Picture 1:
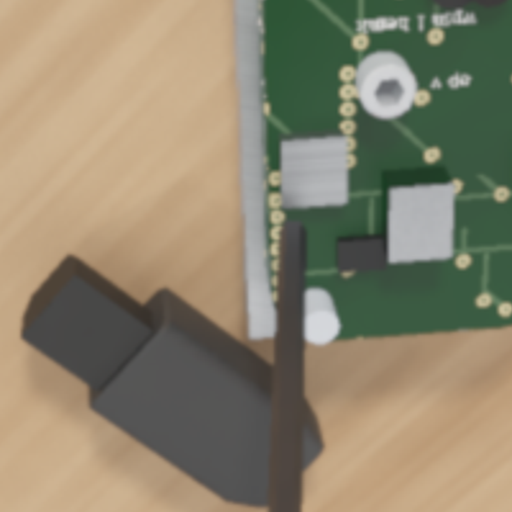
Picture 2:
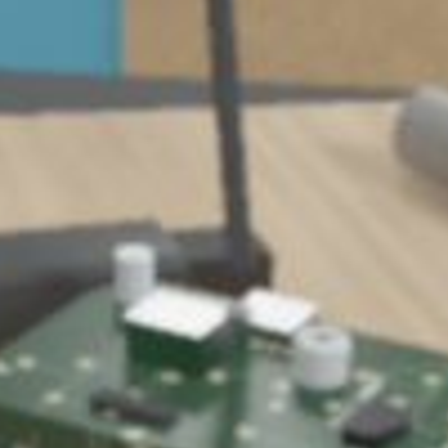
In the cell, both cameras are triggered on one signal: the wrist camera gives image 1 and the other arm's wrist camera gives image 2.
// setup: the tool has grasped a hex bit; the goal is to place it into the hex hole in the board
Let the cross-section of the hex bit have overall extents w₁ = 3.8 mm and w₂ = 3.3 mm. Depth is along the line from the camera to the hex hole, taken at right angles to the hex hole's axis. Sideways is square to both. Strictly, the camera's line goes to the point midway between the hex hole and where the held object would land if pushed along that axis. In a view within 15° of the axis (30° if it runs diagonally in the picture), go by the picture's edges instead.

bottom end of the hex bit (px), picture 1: (292, 229)
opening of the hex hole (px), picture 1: (389, 92)
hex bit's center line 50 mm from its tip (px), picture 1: (285, 499)
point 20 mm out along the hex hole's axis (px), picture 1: (418, 150)
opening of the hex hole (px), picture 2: (321, 336)
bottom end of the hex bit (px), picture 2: (241, 270)
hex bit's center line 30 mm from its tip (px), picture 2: (223, 51)
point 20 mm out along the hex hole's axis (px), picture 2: (329, 190)
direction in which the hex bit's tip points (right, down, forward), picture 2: [0.04, 0.96, 0.26]
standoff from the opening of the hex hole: 1 mm
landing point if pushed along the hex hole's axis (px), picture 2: (241, 274)
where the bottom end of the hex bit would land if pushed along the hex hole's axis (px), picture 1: (292, 228)

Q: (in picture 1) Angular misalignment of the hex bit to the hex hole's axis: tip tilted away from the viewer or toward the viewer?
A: toward

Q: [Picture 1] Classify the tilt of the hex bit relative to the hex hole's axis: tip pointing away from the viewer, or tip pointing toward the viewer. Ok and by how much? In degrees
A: toward, 8°

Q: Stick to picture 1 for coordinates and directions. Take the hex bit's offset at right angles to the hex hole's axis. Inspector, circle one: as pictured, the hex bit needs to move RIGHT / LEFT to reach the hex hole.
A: Right

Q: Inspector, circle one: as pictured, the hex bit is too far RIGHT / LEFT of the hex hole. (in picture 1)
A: Left

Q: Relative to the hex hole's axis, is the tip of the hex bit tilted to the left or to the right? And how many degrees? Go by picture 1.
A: right, 11°

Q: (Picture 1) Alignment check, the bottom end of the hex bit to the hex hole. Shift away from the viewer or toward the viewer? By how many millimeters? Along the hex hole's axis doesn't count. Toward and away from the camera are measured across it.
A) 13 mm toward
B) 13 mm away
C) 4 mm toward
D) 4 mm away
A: A

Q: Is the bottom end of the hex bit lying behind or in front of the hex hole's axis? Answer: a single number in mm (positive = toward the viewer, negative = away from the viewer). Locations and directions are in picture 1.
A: -13

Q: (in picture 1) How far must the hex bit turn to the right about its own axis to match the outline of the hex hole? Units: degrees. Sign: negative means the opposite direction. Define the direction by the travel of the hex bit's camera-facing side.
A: -1
